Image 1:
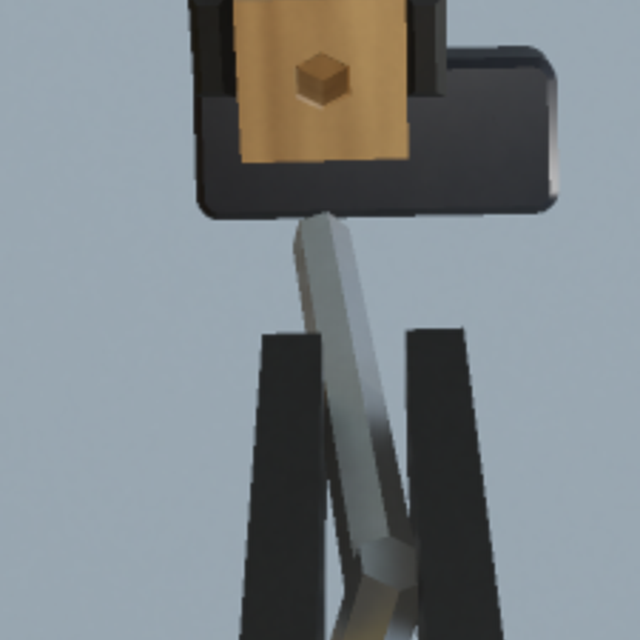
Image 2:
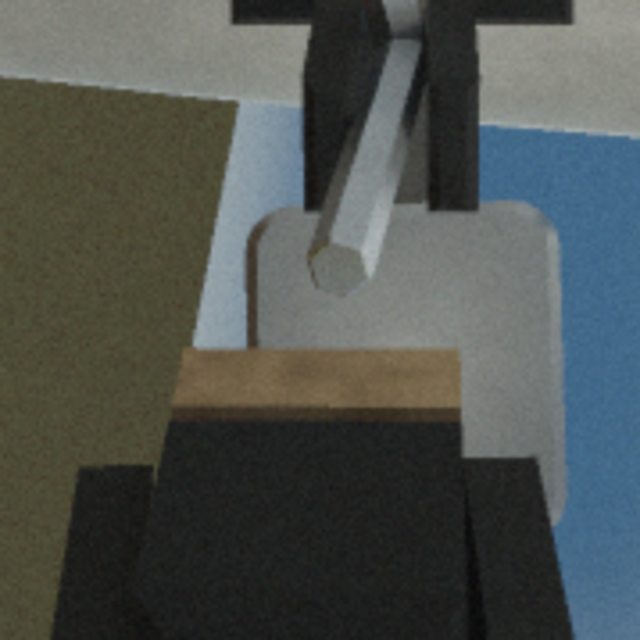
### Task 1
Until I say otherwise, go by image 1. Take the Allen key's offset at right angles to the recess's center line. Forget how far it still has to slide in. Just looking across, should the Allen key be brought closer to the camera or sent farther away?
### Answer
closer

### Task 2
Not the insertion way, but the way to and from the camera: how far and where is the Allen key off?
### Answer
1 mm too far from the camera

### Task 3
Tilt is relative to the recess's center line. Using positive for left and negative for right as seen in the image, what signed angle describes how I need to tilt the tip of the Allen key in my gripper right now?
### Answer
-5.8°

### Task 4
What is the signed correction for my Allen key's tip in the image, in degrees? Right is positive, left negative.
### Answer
5.8°

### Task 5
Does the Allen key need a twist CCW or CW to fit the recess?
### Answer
It needs a 15.2° twist CCW.

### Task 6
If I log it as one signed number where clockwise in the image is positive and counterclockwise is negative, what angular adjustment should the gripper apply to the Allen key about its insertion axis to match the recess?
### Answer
-15.2°
